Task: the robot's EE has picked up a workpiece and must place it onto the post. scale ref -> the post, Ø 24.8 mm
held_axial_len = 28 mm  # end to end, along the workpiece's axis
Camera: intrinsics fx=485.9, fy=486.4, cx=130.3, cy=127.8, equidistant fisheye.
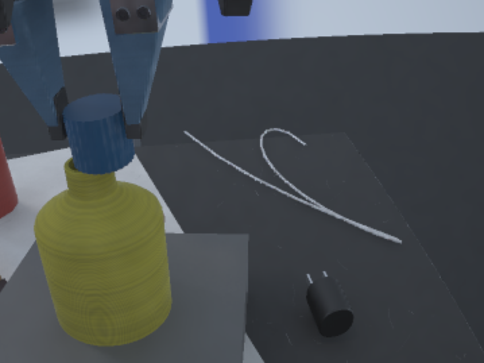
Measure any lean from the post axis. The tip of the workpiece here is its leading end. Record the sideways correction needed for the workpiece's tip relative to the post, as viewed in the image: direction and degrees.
Left, 2.3°

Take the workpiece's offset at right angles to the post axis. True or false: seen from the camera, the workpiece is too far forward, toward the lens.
True

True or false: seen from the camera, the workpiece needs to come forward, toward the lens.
False

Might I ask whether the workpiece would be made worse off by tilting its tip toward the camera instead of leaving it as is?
No

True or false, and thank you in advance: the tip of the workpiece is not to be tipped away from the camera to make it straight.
True

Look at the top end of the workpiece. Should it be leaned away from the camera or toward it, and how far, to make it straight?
Away from the camera, 4.9 degrees

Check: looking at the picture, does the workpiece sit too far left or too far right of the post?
Too far right

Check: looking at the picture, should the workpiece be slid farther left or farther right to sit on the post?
Farther left
